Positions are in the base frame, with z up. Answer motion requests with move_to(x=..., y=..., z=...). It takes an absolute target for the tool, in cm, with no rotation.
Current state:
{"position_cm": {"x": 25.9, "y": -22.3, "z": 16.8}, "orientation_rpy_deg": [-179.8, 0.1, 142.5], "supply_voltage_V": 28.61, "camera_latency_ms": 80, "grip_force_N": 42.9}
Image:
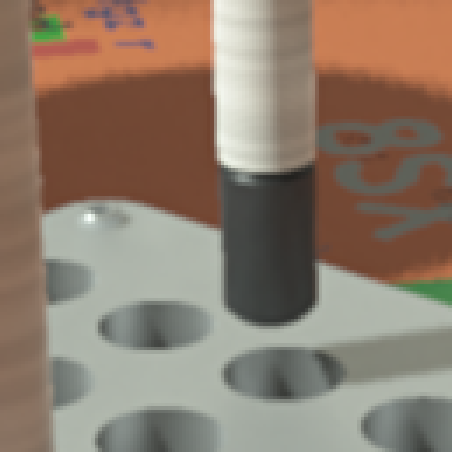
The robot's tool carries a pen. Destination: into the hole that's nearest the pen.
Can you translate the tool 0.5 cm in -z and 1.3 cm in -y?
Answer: move_to(x=25.9, y=-23.6, z=16.3)
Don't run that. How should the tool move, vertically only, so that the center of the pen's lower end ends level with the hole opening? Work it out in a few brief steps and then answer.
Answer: Now at {"x": 25.9, "y": -22.3, "z": 16.8}
Move by {"x": 0.0, "y": 0.0, "z": -0.5}
x: 25.9 + 0.0 = 25.9
y: -22.3 + 0.0 = -22.3
z: 16.8 - 0.5 = 16.3
Answer: move_to(x=25.9, y=-22.3, z=16.3)
